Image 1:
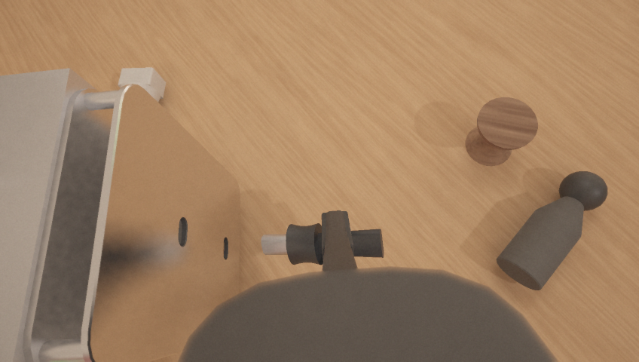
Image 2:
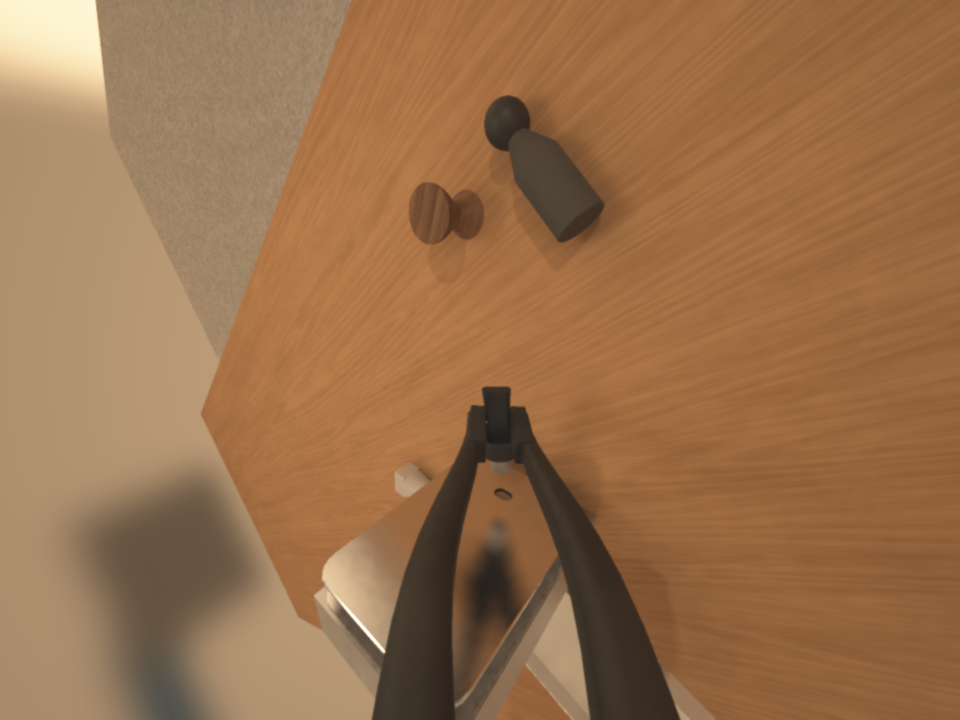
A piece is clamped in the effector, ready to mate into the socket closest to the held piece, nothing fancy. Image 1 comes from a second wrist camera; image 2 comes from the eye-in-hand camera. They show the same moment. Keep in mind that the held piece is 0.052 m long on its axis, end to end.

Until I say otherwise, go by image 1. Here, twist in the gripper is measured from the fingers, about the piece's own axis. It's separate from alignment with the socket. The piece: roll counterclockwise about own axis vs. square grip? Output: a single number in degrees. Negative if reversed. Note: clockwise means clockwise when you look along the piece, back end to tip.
-4

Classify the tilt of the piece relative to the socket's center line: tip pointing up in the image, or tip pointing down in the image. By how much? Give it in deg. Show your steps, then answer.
Tip at (264, 244)
50 mm back along its center line: (376, 243)
If it were straight, that would be at (377, 237)
The difference has a component of 5.5 px down in the image
At about 2.44 px/mm, that's 5.5 / 2.44 = 2.3 mm
Its back end leans asin(2.3 / 50) = 3° that way, so its tip points up in the image
So: Up, 3°

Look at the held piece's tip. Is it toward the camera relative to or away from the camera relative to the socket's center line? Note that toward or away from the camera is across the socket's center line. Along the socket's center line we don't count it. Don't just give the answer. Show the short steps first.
Image 1: tip at (264, 244), socket at (225, 248)
Image 2: tip at (500, 468), socket at (503, 494)
Let g be the gap along the axis, d the offset away from image 1's camera, and s the offset downward in image 1
s ≈ -0.5 mm
In image 1 it looks 16.8 mm out along the axis: 0.94 g + 0.33 d = 16.8
In image 2 it looks -1.7 mm across the axis (right is positive): 0.41 d + 0.91 s = -1.7
Solving: g = 18.9 mm, d = -3.0 mm
So: Toward

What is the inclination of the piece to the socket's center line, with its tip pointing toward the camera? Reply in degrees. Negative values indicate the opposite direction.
-14

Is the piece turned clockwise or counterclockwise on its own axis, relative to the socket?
Counterclockwise

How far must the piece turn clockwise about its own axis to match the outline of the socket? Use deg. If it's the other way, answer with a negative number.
32

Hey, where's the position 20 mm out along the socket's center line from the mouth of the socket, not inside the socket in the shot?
(268, 245)

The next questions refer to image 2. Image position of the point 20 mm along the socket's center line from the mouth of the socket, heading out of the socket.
(504, 463)

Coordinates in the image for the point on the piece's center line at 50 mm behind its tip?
(496, 393)

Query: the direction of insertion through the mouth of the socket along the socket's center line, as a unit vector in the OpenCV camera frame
[-0.01, 0.93, 0.38]

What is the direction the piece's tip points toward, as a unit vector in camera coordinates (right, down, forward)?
[0.07, 0.81, 0.58]

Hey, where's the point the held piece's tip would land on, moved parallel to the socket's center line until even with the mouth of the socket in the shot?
(499, 497)

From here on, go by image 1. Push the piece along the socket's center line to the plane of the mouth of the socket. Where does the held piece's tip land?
(223, 247)
